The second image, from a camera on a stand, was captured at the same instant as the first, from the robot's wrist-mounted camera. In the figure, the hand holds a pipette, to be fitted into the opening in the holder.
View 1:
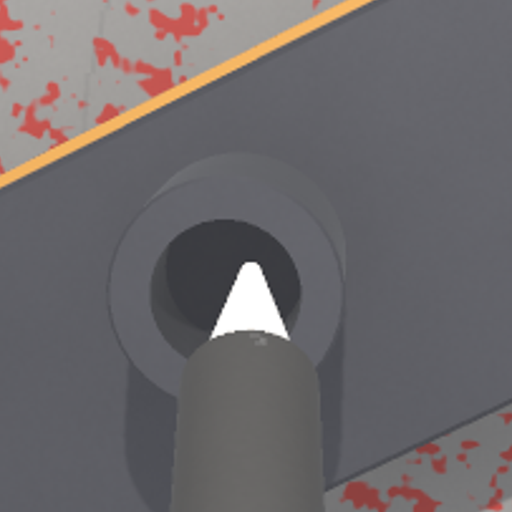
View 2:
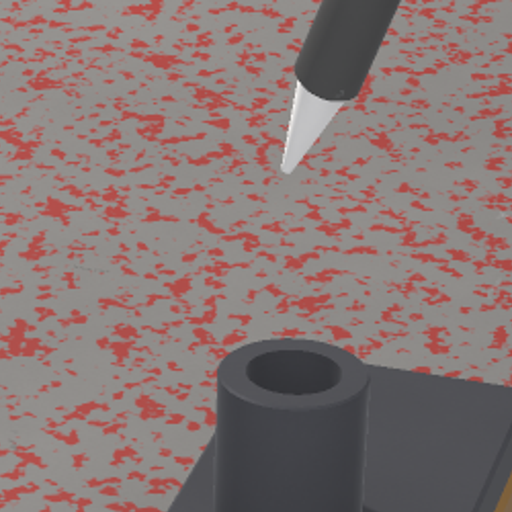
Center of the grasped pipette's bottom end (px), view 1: (250, 271)
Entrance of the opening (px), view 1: (225, 294)
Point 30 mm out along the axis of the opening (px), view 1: (203, 347)
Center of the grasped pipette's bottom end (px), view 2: (286, 170)
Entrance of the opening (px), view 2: (294, 372)
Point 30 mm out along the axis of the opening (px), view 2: (301, 205)
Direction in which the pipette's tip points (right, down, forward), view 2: [-0.34, 0.68, 0.66]
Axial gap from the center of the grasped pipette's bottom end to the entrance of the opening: 32.4 mm
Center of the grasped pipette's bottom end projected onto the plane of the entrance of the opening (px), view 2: (278, 349)
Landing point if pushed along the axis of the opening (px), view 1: (266, 225)
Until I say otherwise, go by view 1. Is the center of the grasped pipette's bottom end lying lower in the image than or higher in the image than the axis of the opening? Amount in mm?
7.3 mm higher
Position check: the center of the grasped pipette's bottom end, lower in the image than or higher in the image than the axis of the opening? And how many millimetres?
7.3 mm higher
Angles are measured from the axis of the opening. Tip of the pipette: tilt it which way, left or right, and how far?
2° to the right
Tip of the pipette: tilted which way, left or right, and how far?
2° to the left
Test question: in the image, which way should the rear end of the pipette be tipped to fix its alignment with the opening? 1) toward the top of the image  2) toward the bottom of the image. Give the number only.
1
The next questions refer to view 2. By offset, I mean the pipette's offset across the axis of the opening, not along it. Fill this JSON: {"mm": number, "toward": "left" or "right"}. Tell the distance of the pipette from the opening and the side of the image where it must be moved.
{"mm": 2.8, "toward": "right"}
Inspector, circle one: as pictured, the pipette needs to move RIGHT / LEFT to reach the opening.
Right
